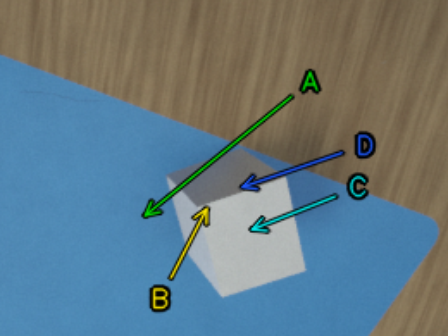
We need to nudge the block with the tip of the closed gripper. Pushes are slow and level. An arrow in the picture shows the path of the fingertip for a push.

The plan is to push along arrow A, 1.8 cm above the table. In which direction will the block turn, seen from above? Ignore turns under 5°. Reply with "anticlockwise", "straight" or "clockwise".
anticlockwise
